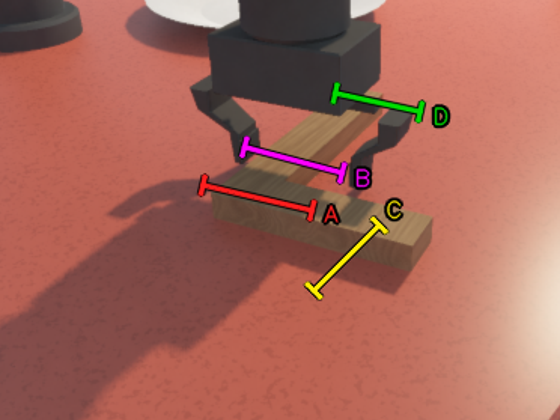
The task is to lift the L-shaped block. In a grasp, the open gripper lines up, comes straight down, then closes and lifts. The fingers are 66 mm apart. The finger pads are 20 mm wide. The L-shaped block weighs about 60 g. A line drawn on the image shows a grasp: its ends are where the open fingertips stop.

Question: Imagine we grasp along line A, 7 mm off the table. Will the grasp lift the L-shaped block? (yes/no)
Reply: no
